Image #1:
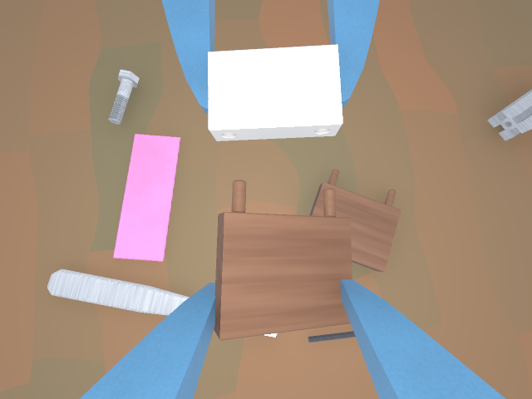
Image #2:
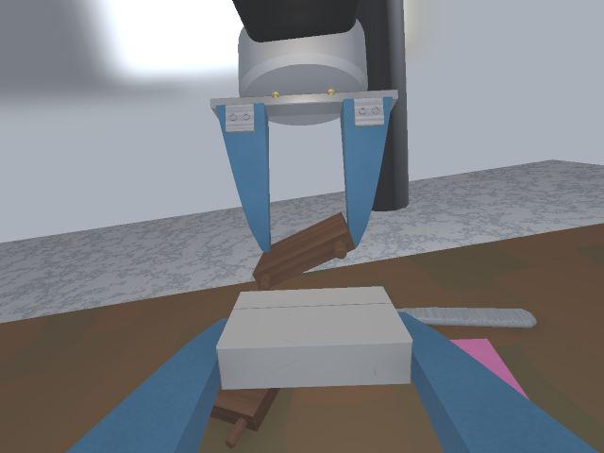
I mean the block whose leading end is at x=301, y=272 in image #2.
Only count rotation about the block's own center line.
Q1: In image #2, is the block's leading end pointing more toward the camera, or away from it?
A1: Toward
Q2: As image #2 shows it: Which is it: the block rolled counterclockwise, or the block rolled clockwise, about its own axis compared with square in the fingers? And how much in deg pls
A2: Counterclockwise, 24°
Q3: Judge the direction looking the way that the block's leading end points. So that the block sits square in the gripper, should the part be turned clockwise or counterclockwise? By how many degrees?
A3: Counterclockwise, 24°
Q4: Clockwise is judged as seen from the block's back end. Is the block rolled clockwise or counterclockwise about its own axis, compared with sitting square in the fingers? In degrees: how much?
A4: Clockwise, 24°
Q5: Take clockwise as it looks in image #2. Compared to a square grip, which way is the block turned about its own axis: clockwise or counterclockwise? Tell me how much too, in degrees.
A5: Counterclockwise, 24°
